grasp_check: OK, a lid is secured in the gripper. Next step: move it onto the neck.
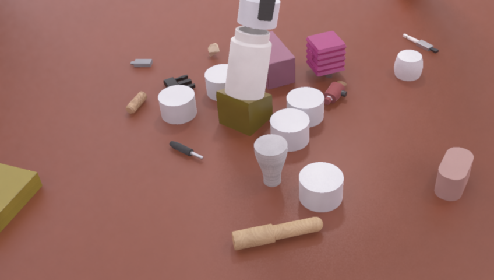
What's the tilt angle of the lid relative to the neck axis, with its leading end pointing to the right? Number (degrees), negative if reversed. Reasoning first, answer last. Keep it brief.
Leading end at [256, 23]
10 mm back along its center line: [258, 15]
If it were straight, that would be at [258, 15]
The difference has a component of 0.0 px to the right
At about 0.89 px/mm, that's 0.0 / 0.89 = 0.0 mm
Its tail end leans asin(0.0 / 10) = 0° that way
Answer: 0

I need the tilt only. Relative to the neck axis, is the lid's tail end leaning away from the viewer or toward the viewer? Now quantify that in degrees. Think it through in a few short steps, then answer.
If it were straight, the lid would be seen about 77° from end-on
It's seen about 76° from end-on
Its tail end leans 77 - 76 = 1° toward the viewer, so its leading end points away from the viewer
Answer: Toward, 1 deg

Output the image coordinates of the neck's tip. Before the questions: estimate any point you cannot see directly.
[252, 30]

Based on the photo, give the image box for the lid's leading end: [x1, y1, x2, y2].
[237, 18, 276, 29]

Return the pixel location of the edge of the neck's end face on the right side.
[269, 32]

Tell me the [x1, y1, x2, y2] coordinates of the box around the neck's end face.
[236, 25, 269, 35]

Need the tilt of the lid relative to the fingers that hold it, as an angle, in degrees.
1 deg

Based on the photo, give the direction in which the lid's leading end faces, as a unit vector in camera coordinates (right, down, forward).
[-0.13, 0.89, 0.43]

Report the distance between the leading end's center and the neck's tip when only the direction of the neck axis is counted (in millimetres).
8.1 mm

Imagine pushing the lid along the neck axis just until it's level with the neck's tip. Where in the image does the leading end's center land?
[255, 30]

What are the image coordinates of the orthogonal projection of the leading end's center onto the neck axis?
[253, 23]
